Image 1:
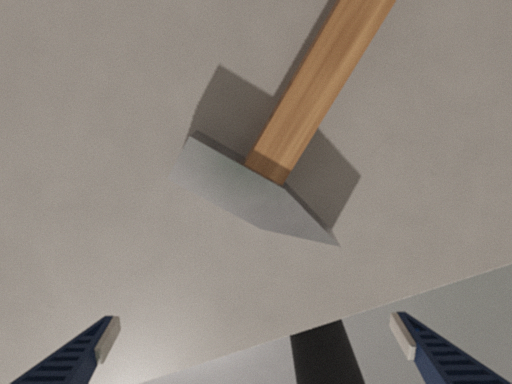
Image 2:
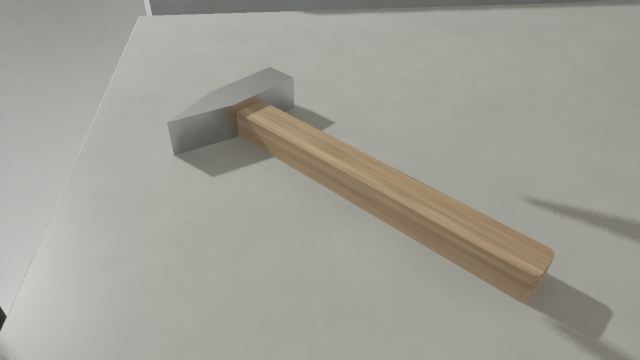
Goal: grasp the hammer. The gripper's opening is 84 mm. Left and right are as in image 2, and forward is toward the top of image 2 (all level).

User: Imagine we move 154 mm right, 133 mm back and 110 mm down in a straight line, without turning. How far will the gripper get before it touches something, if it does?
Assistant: All the way
